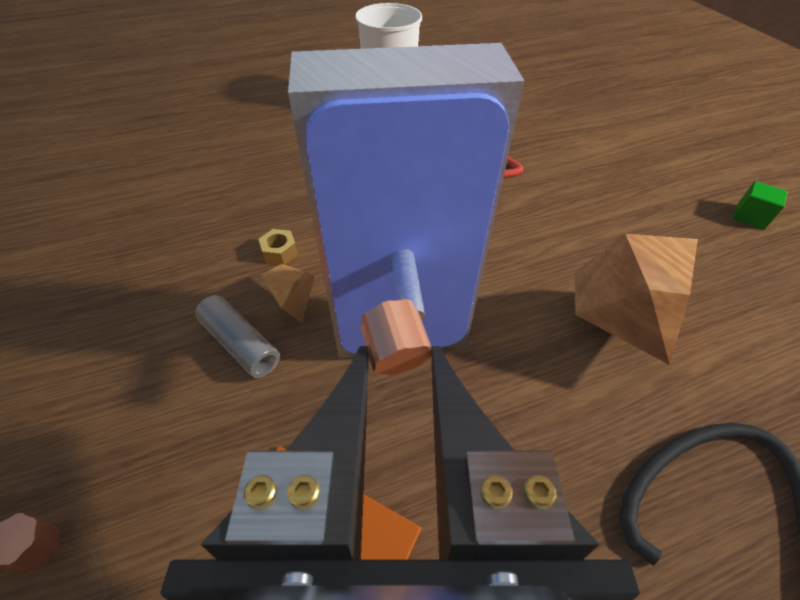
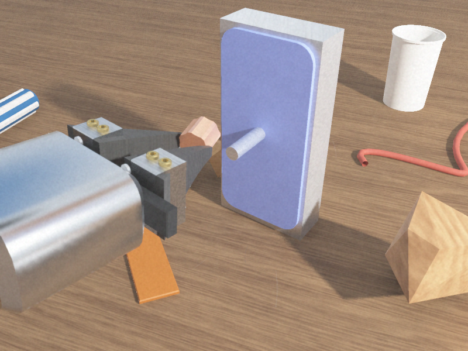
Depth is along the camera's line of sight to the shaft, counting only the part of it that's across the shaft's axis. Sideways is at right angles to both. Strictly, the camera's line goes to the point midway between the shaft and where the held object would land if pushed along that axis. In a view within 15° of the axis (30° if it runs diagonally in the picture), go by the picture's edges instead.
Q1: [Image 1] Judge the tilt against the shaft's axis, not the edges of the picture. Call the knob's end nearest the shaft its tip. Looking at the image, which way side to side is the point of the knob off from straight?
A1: Left
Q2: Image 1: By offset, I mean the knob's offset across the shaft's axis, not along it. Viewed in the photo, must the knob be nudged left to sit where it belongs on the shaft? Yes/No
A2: No
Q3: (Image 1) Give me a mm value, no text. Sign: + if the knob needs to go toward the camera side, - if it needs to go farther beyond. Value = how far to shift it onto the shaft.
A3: -18.6
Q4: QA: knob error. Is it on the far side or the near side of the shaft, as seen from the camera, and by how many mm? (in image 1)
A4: Near side, 18.6 mm
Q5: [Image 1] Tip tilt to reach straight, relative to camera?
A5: 9.7° away from the camera.
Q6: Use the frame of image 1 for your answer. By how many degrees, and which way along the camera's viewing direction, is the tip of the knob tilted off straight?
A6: 9.7° toward the camera
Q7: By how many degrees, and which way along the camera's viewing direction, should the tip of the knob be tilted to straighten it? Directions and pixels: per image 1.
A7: 9.7° away from the camera
